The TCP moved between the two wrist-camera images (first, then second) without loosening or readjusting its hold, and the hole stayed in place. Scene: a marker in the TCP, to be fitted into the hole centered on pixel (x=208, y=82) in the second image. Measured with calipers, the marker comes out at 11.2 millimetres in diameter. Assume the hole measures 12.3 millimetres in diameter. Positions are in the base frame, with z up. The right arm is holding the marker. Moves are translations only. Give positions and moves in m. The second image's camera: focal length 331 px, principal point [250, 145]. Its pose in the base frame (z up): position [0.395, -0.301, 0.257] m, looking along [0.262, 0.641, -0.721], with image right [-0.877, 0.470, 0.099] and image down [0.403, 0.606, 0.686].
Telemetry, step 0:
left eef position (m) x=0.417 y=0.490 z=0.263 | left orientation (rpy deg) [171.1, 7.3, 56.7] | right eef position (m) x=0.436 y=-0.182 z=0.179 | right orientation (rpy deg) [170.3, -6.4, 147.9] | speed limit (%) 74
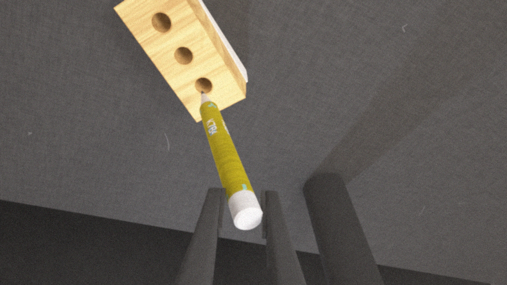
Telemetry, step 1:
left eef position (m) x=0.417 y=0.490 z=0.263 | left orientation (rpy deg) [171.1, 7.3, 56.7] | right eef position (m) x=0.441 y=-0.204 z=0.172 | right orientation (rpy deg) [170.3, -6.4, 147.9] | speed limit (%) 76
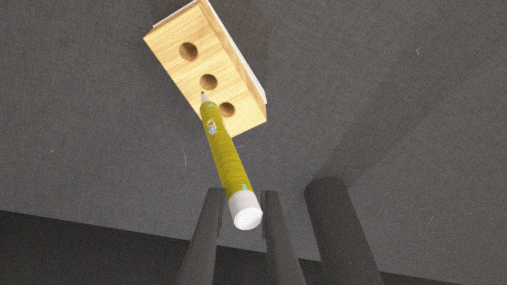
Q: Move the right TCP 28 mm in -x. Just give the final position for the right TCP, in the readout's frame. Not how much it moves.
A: x=0.413 y=-0.204 z=0.172
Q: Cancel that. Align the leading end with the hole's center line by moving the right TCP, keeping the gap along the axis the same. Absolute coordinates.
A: x=0.438 y=-0.203 z=0.172
